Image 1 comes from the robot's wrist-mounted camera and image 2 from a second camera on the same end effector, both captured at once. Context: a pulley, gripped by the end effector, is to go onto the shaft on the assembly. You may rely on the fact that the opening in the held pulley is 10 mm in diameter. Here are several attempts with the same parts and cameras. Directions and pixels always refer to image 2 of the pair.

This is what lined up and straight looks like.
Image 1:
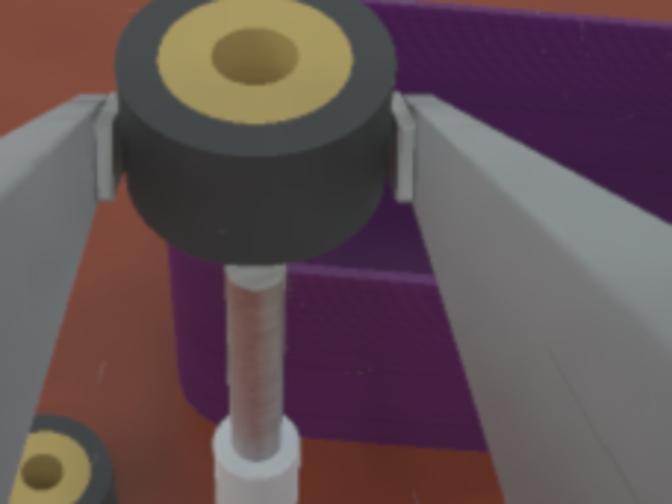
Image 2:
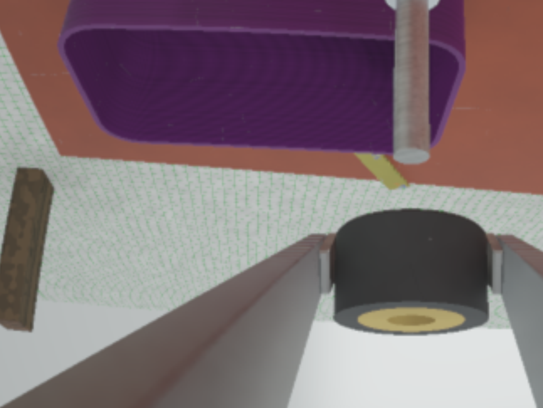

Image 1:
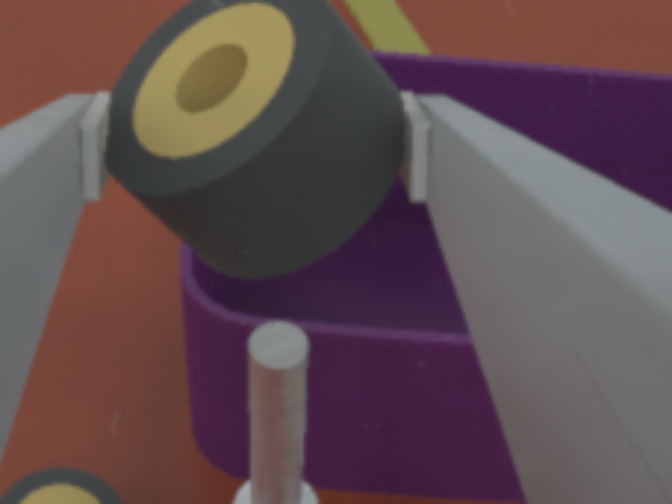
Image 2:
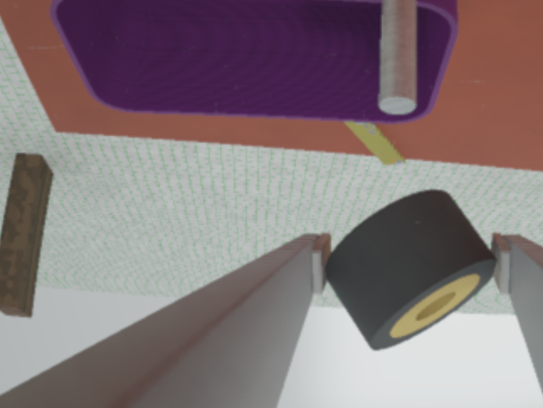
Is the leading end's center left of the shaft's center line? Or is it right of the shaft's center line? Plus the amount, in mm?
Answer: Left, 1.8 mm
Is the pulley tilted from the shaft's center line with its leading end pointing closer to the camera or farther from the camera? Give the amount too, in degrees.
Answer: Farther, 4.6°
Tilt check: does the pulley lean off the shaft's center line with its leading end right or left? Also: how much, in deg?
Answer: Left, 32.5°
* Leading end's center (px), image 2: [387, 235]
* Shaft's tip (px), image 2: [397, 105]
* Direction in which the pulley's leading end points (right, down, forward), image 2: [-0.55, -0.77, 0.31]
